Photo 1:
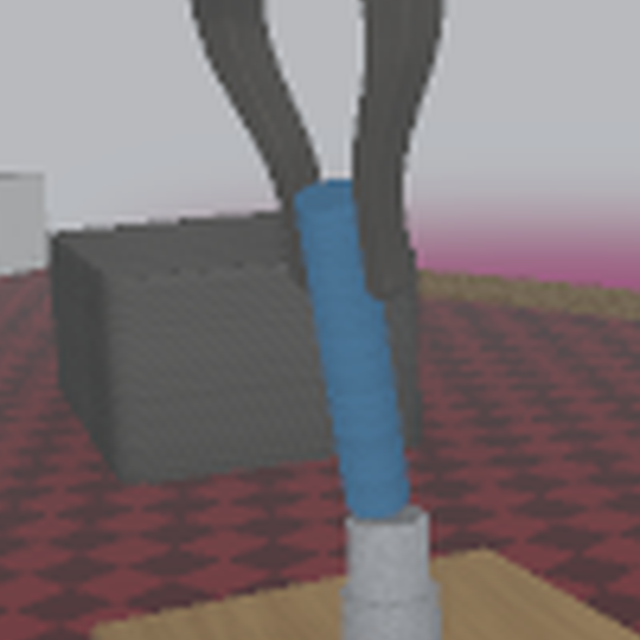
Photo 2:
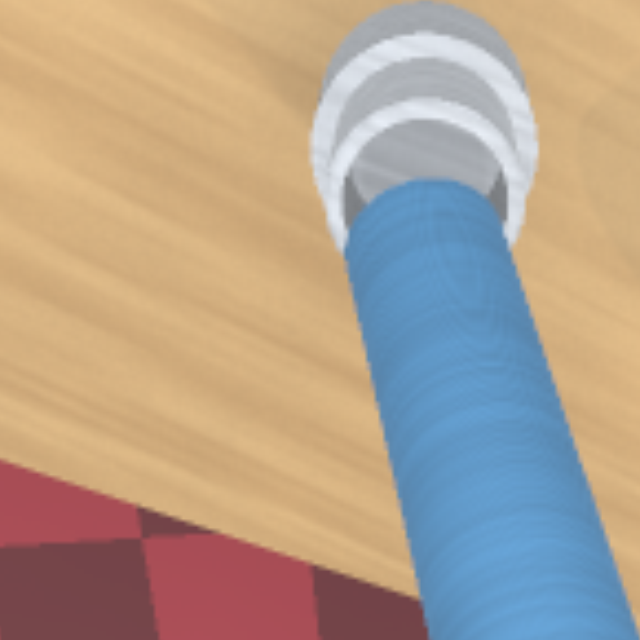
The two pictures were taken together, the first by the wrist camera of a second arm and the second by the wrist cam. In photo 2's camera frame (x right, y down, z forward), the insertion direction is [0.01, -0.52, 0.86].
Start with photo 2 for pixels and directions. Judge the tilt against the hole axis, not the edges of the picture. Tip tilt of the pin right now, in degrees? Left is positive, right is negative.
+9.0°

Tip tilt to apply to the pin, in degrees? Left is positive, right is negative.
-9.0°

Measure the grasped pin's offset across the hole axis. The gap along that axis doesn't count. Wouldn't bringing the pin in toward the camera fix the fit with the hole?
Yes

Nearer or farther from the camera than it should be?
farther

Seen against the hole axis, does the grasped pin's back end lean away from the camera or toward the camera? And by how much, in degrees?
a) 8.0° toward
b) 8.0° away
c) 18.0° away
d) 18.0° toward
c

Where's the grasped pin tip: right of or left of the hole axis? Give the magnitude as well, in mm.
0 mm
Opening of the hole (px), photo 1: x=387, y=515
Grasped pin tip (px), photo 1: x=378, y=499
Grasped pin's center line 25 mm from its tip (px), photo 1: x=361, y=395
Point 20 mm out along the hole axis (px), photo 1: x=383, y=420
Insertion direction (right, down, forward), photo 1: [0.02, 0.92, 0.38]
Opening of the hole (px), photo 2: x=425, y=203
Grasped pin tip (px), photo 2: x=424, y=247
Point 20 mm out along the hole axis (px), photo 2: x=426, y=283
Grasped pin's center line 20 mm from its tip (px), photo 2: x=468, y=408
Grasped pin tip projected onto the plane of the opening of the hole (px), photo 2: x=423, y=232
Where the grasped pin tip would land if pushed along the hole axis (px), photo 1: x=378, y=518

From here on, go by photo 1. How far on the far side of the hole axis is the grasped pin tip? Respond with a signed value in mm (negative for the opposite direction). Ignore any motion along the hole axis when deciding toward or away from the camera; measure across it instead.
-2

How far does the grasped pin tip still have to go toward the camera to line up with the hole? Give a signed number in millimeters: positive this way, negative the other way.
-2
